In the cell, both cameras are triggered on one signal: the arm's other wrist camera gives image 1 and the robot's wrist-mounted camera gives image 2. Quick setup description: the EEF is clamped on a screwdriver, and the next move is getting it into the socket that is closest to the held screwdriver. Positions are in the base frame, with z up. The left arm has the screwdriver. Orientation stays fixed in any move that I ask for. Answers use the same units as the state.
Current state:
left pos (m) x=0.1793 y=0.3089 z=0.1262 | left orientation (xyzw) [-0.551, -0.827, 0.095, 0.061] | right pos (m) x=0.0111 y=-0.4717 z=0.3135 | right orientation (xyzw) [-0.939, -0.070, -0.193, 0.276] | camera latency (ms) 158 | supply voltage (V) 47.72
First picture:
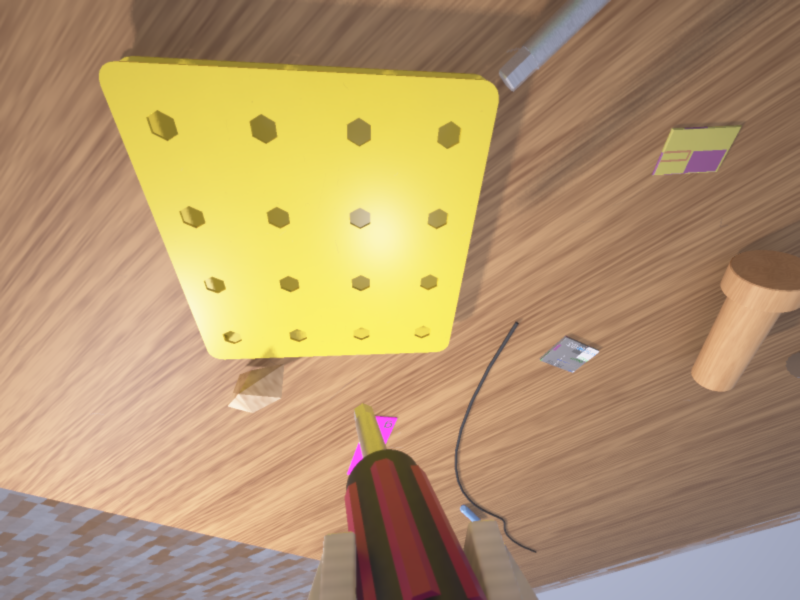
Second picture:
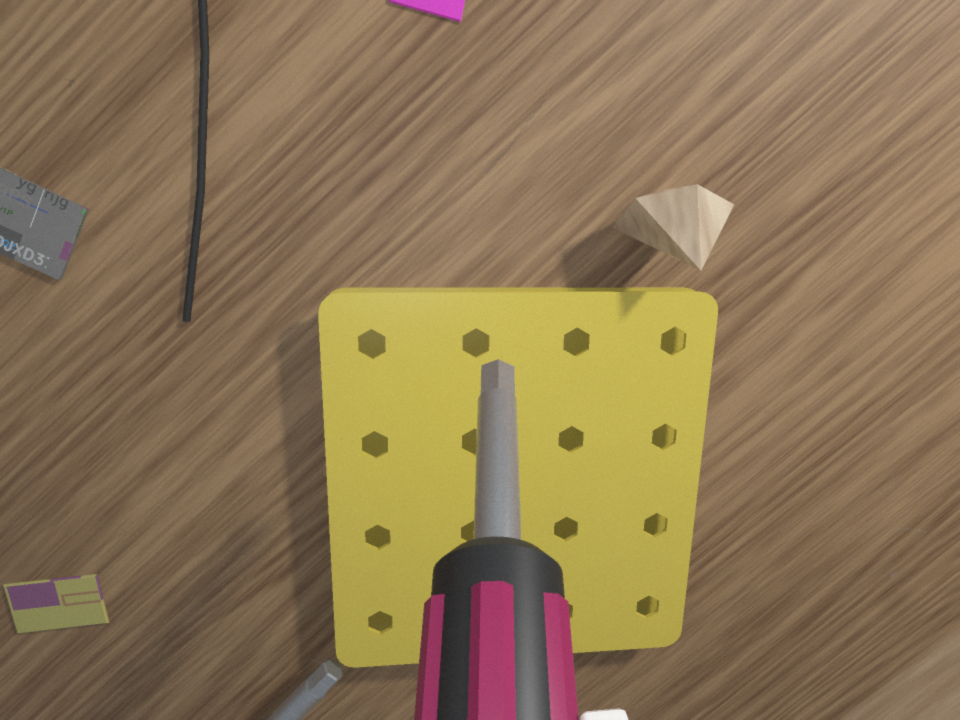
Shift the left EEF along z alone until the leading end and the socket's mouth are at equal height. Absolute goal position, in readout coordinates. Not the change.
x=0.1793 y=0.3089 z=0.0799
